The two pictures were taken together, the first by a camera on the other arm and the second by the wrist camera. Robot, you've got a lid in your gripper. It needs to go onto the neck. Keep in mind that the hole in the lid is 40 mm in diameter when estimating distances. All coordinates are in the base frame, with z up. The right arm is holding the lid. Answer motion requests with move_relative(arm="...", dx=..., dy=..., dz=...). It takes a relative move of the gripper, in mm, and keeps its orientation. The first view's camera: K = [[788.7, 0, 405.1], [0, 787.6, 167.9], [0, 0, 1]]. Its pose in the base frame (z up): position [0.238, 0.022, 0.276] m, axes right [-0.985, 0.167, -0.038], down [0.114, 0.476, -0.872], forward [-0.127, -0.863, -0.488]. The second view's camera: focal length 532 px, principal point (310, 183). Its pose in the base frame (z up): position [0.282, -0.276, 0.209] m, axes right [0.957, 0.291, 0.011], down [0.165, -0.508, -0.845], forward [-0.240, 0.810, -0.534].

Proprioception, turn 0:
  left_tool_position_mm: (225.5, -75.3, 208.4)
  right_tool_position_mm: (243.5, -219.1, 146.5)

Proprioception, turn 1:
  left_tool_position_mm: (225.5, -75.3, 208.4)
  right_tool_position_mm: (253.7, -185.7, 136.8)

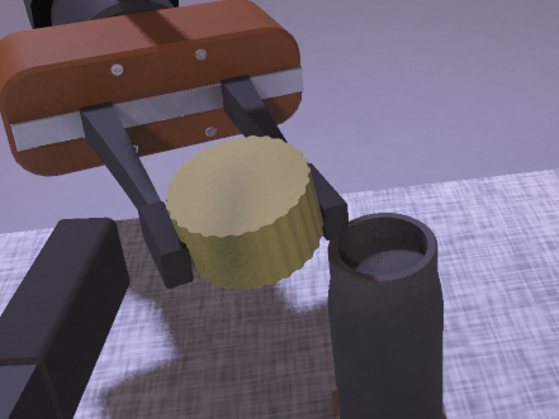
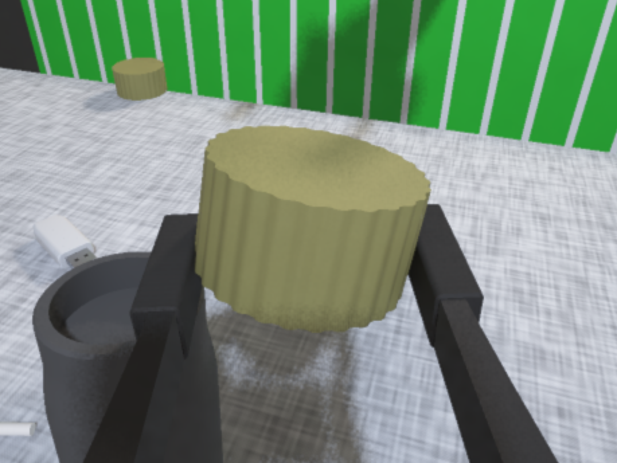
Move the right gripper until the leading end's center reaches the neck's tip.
move_relative(arm="right", dx=-41.4, dy=-7.1, dz=-14.5)
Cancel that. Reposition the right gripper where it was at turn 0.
move_relative(arm="right", dx=-10.2, dy=-33.4, dz=9.7)
